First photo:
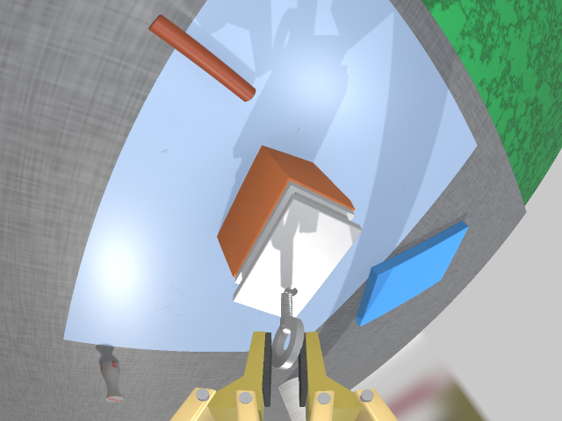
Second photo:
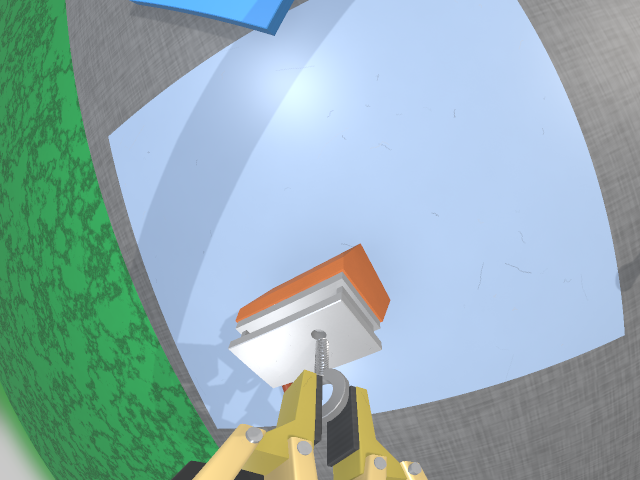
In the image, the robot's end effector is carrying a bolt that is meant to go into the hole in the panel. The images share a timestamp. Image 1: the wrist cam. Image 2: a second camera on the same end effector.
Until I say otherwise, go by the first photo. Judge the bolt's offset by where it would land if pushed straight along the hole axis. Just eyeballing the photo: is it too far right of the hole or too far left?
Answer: It's too far left.

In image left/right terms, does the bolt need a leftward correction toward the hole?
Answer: No

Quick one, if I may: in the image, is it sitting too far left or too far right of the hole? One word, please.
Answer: left

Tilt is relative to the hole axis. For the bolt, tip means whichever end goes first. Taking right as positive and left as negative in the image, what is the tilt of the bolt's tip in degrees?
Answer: 3°

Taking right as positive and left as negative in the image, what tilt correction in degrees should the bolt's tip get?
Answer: -3°

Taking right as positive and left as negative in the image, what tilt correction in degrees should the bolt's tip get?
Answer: -3°

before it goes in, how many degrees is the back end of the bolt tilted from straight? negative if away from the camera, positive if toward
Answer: -2°

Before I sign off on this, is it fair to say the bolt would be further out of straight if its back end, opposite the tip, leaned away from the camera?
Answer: Yes

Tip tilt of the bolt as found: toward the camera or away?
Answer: As found, the tip is tilted 2° toward the camera.
